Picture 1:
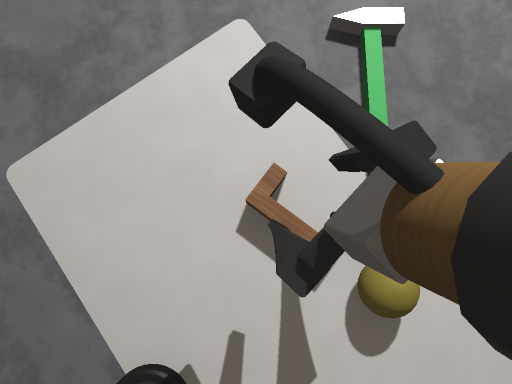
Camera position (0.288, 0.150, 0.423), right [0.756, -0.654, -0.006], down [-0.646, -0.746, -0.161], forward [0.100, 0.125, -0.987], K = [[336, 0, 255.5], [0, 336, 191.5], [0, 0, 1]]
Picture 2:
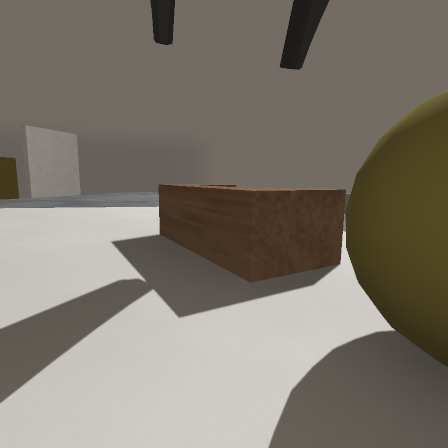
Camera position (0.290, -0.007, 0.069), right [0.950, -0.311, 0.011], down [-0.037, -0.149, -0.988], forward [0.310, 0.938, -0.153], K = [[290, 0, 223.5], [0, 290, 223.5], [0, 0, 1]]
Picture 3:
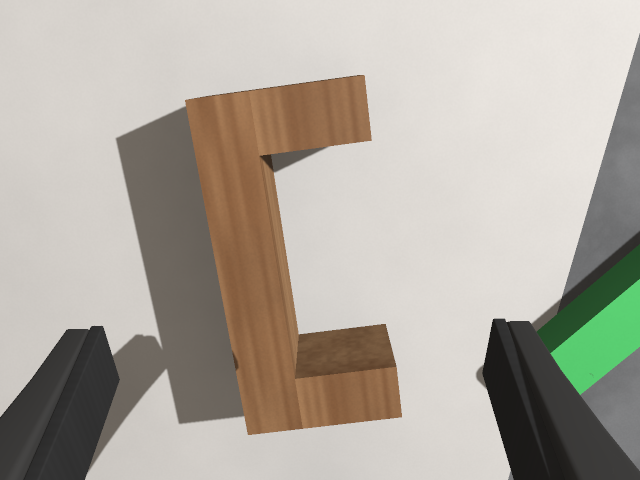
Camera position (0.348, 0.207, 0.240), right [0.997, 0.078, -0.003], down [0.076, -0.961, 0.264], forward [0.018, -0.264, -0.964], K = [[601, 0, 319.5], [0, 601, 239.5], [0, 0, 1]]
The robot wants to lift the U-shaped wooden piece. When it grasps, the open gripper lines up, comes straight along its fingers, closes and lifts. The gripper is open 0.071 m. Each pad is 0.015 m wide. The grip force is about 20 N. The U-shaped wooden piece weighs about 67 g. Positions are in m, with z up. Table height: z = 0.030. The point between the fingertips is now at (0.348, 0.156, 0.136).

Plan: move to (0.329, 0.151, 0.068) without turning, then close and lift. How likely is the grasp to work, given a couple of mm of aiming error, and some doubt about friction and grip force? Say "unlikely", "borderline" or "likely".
borderline
